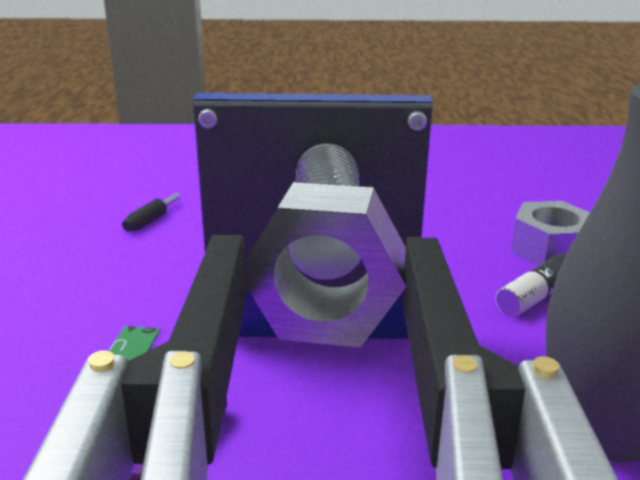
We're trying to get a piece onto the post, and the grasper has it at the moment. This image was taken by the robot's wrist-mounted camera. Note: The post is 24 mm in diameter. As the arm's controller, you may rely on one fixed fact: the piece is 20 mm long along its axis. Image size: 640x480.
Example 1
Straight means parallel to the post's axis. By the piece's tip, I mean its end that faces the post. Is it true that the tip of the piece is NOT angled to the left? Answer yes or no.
yes

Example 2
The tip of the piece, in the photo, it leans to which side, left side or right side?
right

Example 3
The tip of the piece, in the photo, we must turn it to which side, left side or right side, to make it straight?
left

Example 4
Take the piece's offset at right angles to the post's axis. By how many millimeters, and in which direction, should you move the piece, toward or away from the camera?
6.0 mm away from the camera

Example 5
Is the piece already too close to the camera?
Yes

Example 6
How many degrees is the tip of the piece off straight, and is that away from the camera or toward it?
5°, away from the camera

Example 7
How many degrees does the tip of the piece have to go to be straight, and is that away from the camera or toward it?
5°, toward the camera

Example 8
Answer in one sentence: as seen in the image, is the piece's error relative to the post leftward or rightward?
Its error is rightward.

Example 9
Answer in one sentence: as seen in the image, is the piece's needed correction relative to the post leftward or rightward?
Its needed correction is leftward.

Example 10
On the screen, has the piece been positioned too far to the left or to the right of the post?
It has been positioned too far to the right.
